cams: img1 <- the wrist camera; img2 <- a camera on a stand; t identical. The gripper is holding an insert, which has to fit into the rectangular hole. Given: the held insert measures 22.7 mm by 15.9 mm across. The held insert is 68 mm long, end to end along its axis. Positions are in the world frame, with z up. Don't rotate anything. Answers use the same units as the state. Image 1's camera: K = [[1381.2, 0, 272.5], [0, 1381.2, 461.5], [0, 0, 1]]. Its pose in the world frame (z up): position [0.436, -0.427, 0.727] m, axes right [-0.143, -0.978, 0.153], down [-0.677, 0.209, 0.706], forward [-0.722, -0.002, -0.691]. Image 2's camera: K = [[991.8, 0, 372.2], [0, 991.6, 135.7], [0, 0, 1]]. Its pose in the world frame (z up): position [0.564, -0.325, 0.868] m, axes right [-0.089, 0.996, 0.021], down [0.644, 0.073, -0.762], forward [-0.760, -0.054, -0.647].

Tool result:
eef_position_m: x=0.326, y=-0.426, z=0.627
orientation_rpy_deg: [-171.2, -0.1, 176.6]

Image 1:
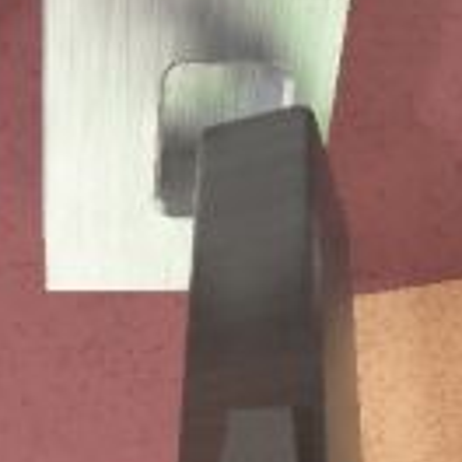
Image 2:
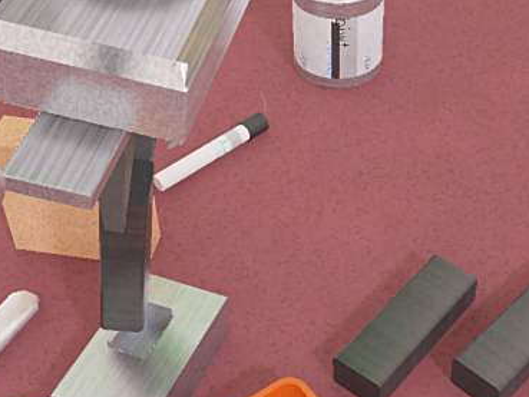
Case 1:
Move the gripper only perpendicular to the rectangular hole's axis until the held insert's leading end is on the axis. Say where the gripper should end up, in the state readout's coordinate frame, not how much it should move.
x=0.329, y=-0.420, z=0.627
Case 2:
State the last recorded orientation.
[-171.2, -0.1, 176.6]
